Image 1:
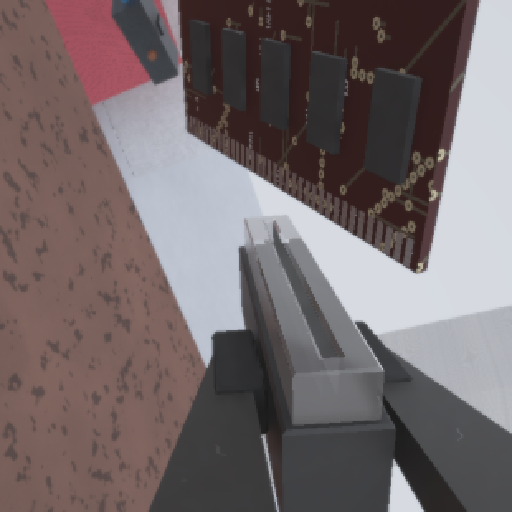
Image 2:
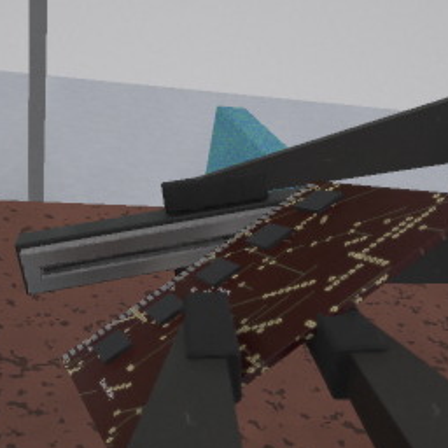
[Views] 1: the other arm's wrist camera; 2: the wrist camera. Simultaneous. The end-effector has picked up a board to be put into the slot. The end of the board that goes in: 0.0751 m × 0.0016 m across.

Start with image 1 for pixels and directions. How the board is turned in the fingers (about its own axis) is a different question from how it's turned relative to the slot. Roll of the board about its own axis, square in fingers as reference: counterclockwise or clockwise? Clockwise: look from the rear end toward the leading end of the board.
Counterclockwise
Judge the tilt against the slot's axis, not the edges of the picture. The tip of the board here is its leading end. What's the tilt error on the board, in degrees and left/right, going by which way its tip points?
2.4° left
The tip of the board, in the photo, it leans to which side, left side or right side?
left
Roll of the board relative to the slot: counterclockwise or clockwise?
Counterclockwise
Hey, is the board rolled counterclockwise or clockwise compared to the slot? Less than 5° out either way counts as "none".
Counterclockwise
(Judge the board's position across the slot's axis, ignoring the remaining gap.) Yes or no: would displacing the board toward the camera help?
Yes
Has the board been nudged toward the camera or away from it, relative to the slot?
Away from it
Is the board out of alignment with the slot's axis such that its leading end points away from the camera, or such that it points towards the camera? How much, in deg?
Away, 9.6°
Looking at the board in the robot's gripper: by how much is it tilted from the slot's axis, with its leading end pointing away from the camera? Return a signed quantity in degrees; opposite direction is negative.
9.6
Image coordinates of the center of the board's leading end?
(274, 183)
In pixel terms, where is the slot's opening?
(290, 267)
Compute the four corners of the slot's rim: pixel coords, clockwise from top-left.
(264, 221), (273, 220), (337, 351), (321, 352)
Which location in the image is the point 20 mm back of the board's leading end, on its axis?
(277, 50)
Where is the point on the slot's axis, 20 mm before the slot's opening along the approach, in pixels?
(289, 147)
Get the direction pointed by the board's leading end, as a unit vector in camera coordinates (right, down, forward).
[0.05, 0.78, 0.62]
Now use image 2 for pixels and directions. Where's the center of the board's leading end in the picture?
(191, 269)
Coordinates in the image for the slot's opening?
(186, 247)
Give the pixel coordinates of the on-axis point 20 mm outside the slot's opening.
(200, 263)
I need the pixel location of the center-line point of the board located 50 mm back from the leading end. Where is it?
(287, 318)
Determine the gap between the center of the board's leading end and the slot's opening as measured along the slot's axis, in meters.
0.0142 m
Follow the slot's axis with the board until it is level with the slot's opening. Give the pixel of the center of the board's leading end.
(182, 256)
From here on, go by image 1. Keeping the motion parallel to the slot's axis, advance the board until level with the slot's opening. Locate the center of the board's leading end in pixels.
(276, 265)
